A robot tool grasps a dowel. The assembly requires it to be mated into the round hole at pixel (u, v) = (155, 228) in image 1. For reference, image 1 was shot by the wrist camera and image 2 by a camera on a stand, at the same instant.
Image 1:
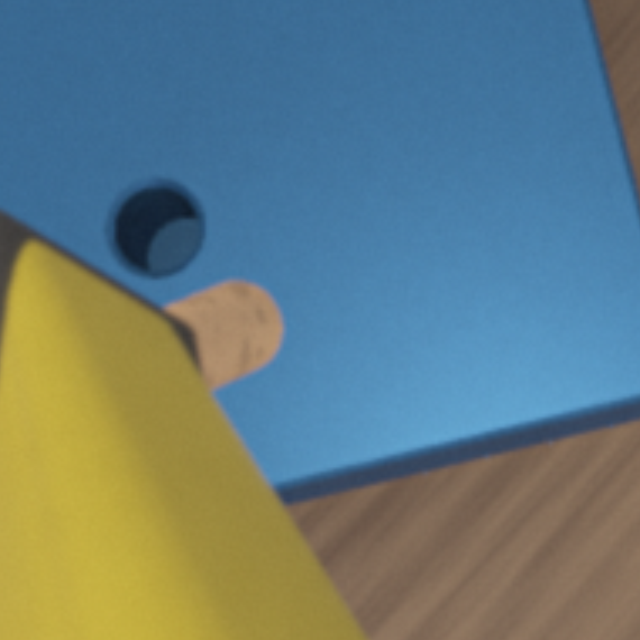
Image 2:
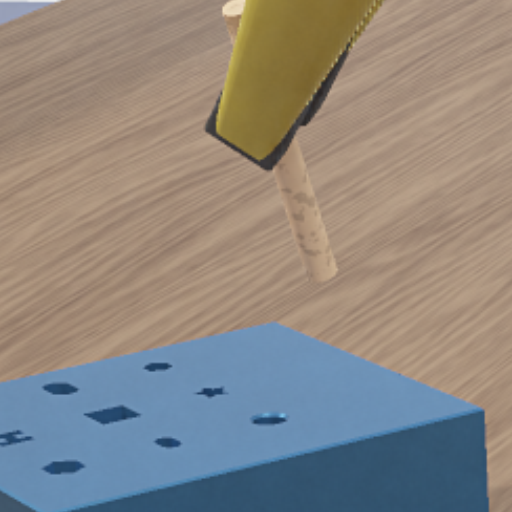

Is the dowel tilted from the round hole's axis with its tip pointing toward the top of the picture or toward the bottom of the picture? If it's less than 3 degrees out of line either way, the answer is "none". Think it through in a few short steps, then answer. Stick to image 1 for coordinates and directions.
Tip at x=239, y=326
10 mm back along its center line: x=167, y=358
If it were straight, that would be at x=220, y=310
The difference has a component of 45.4 px toward the bottom of the picture
At about 19.11 px/mm, that's 45.4 / 19.11 = 2.4 mm
Its tail end leans asin(2.4 / 10) = 14° that way, so its tip points toward the top of the picture
Final answer: Up

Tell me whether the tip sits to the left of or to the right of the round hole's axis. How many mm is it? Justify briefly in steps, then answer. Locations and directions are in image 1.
Tip at x=239, y=326, round hole at x=155, y=228
Gap along the axis ≈ 25.9 mm
Pushed straight in, it lands at x=277, y=359
Its miss has a component of 121.7 px right
Scale that way ≈ 15.39 px/mm
Offset = 121.7 / 15.39 = 7.9 mm
Final answer: Right, 7.9 mm

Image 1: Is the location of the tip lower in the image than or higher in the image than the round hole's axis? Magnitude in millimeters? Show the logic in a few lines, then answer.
Tip at x=239, y=326, round hole at x=155, y=228
Gap along the axis ≈ 25.9 mm
Pushed straight in, it lands at x=277, y=359
Its miss has a component of 133.3 px toward the bottom of the picture
Scale that way ≈ 15.35 px/mm
Offset = 133.3 / 15.35 = 8.7 mm
Final answer: Lower, 8.7 mm
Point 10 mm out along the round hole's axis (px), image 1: x=135, y=209
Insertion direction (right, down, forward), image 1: [0.20, 0.03, 0.98]
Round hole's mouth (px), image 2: x=269, y=418
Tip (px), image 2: x=321, y=272
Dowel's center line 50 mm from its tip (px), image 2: x=238, y=8
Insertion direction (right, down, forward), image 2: [0.07, 0.94, 0.32]
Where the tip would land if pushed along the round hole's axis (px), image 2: x=330, y=426

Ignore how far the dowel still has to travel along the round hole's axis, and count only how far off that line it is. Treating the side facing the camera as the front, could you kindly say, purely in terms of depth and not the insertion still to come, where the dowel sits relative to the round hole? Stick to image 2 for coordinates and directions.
In front of it

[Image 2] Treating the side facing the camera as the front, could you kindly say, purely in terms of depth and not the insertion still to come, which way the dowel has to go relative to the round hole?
Toward the back
